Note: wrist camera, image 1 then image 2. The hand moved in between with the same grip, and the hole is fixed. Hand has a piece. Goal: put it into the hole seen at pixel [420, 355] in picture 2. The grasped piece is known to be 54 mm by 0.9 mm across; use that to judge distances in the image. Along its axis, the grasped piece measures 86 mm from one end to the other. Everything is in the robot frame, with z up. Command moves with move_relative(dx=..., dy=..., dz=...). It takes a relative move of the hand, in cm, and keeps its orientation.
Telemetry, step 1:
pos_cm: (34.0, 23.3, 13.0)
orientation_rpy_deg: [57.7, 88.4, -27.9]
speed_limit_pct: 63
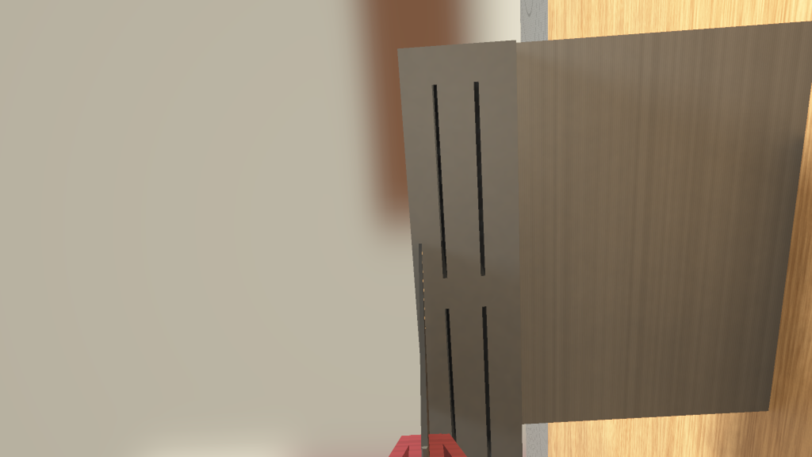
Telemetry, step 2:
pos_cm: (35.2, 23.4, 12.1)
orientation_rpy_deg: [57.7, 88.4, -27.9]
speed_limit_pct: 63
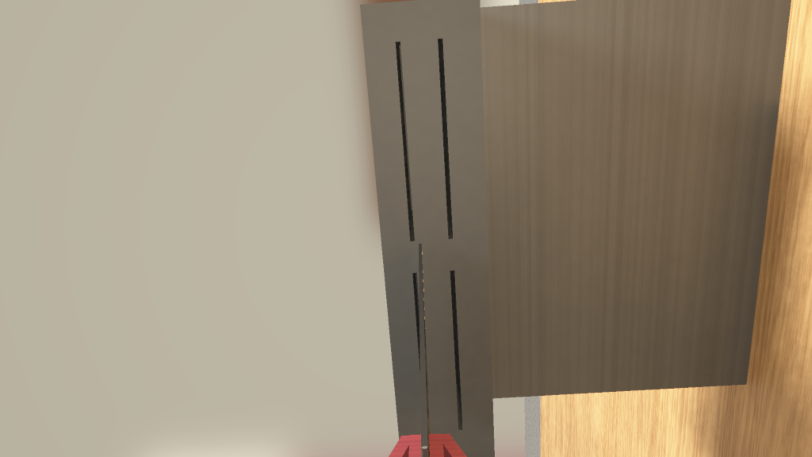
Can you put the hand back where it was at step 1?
move_relative(dx=-1.2, dy=-0.1, dz=0.9)
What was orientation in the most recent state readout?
[57.7, 88.4, -27.9]
